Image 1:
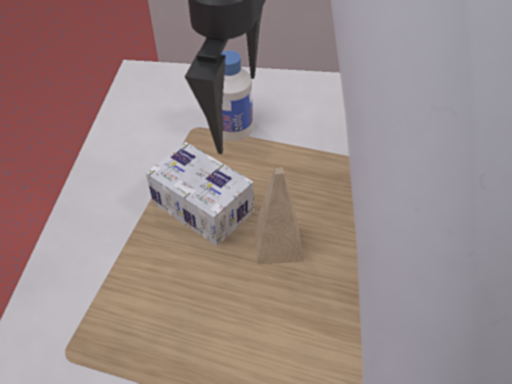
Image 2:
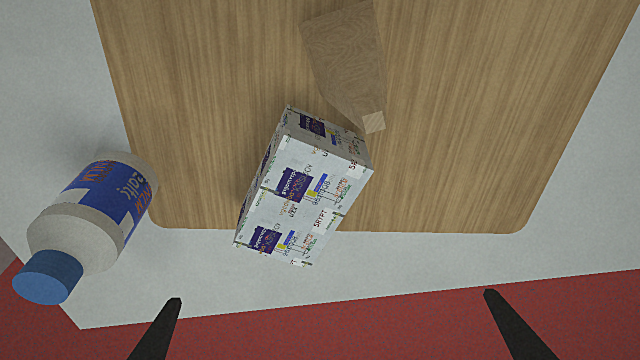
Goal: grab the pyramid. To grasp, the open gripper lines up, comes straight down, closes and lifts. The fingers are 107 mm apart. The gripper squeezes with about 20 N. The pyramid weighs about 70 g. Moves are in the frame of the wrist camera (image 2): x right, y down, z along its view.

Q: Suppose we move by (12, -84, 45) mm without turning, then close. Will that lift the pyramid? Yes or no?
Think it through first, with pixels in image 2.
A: Open fingertips: (245, 89) and (465, 89)
Their height above the table: 82 mm
Way in: clear.
The fingers overlap it by 36 mm from their tips.
Width at the pads: 22 mm
Once gripped, the pads press on it about 20° from head-on.
Weight: about 70 g
Center of mass: (350, 64), 2 mm horizontally from the middle of where it's gripped
The pads can hold that.
Answer: Yes

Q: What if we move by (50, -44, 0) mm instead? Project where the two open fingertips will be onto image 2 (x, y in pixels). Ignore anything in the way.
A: (326, 173) and (624, 169)

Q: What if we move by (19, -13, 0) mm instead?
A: (237, 261) and (538, 254)

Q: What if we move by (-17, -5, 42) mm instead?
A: (179, 258) and (406, 253)
